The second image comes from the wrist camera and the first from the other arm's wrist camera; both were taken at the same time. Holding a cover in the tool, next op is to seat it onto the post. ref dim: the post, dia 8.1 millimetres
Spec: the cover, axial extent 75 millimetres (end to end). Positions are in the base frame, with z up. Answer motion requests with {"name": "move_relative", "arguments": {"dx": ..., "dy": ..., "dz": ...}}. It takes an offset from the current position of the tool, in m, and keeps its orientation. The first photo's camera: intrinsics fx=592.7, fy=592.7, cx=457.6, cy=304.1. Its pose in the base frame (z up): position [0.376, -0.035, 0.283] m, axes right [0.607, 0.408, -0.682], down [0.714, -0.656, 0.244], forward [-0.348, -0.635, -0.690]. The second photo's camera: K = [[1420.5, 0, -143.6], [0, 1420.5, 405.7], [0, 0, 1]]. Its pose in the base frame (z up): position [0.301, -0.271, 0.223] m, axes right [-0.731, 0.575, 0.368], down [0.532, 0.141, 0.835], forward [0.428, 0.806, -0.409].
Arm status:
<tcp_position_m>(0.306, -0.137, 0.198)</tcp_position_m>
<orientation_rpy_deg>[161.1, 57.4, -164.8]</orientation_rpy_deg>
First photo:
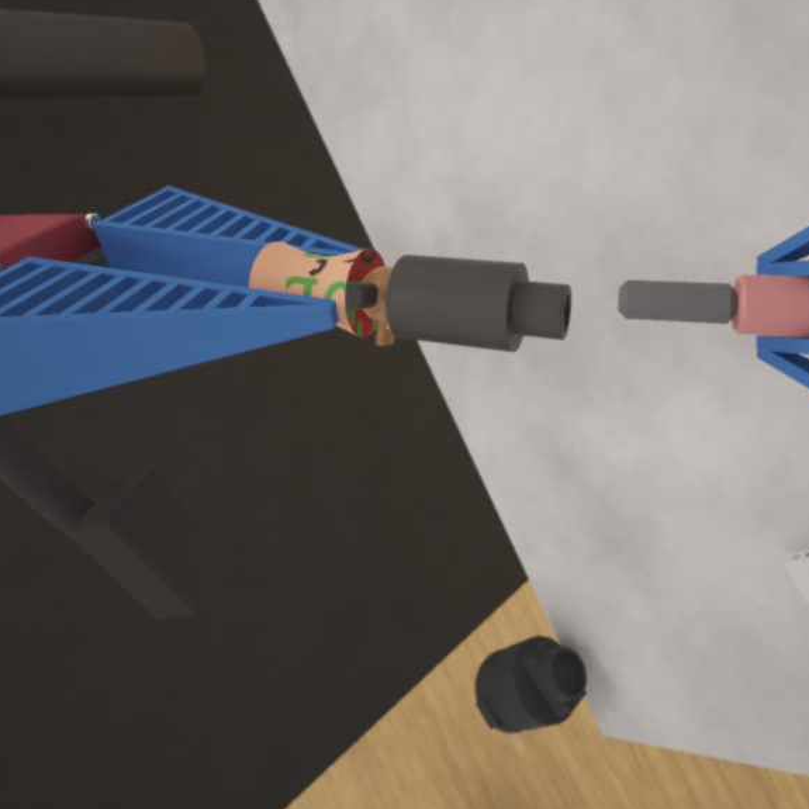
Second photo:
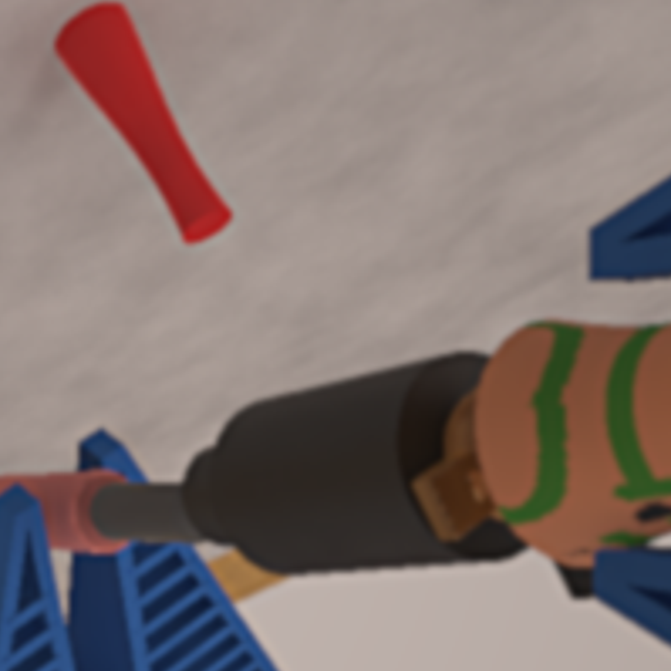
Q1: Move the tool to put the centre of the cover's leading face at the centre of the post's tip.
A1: {"name": "move_relative", "arguments": {"dx": 0.006, "dy": 0.010, "dz": -0.002}}
